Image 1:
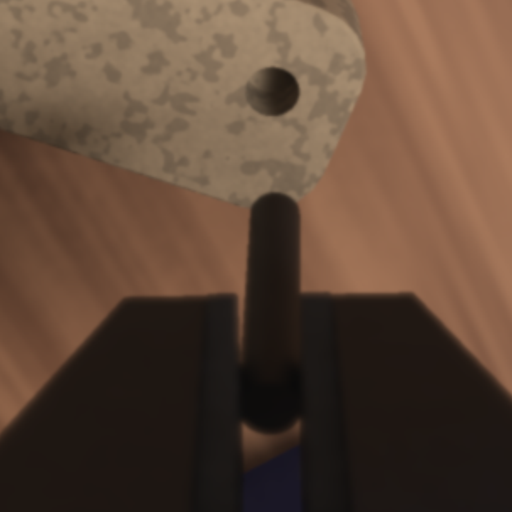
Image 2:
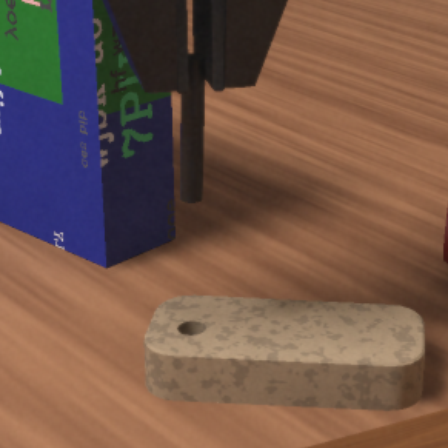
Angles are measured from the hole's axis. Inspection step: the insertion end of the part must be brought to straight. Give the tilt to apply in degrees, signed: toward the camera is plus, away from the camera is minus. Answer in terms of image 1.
2°
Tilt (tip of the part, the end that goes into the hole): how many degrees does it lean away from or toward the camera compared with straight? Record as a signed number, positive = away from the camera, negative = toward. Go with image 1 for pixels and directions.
2°
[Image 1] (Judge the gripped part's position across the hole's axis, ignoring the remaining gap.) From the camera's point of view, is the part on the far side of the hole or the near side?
The near side
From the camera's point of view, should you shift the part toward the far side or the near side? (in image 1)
The far side
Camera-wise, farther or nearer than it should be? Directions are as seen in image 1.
Nearer
